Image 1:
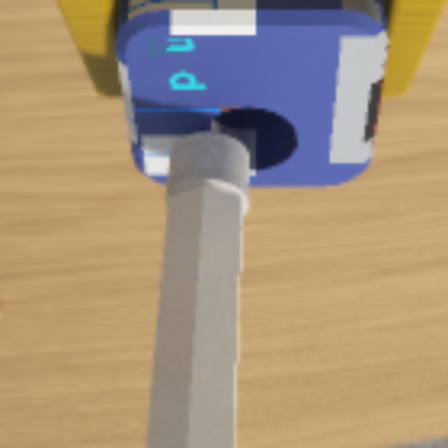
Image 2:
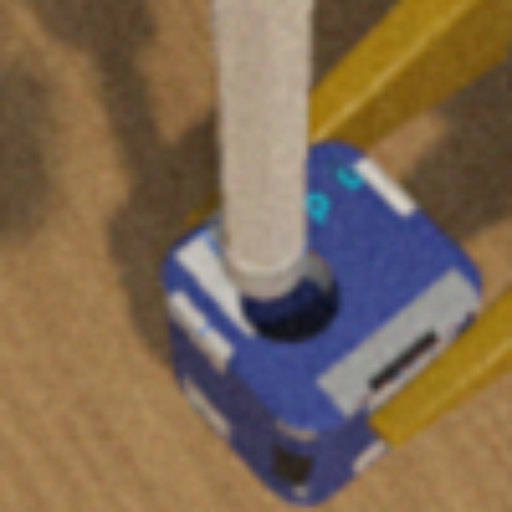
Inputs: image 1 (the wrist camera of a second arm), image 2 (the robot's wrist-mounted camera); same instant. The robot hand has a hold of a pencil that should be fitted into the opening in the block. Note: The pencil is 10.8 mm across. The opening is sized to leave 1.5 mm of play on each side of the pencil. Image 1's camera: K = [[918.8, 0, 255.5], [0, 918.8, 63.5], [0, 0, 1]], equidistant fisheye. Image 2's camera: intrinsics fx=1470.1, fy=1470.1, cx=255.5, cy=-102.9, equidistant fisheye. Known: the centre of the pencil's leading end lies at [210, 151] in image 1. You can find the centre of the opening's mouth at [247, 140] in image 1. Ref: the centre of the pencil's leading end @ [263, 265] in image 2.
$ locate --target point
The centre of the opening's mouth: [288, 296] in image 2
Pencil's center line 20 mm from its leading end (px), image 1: [201, 278]
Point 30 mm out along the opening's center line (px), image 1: [247, 337]
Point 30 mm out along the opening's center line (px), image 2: [294, 196]
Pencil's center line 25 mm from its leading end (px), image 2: [262, 175]
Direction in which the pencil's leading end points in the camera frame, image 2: [0.01, 0.64, 0.77]
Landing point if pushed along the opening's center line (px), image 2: [263, 270]
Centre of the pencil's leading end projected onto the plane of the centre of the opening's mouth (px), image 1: [210, 141]

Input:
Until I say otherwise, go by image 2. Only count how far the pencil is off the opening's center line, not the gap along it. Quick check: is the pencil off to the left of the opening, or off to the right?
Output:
It's off to the left.

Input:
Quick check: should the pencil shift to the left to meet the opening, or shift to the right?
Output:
It should shift to the right.

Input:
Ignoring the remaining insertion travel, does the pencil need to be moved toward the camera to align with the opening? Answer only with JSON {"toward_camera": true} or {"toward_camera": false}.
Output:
{"toward_camera": true}

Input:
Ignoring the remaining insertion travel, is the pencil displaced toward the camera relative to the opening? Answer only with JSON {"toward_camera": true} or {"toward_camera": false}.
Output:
{"toward_camera": false}

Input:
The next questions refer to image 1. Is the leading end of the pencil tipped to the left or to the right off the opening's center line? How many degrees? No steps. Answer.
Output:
1° right
